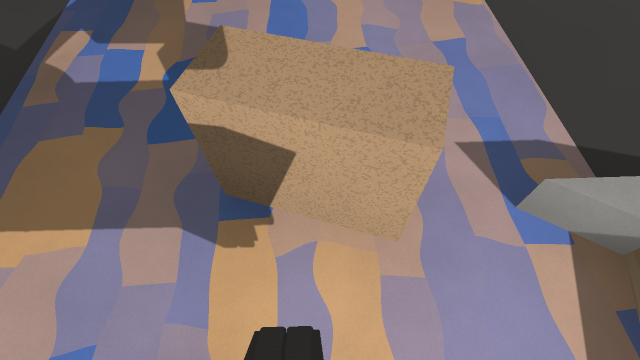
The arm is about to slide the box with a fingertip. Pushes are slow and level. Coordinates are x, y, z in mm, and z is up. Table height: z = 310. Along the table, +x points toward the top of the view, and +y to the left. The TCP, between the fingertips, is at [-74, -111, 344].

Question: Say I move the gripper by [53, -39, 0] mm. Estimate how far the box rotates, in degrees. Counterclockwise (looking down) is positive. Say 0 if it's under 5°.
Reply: 17

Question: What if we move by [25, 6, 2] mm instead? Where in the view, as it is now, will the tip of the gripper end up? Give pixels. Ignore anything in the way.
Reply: [272, 252]

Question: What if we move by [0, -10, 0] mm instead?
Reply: [327, 346]

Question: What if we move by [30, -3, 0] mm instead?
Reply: [303, 237]
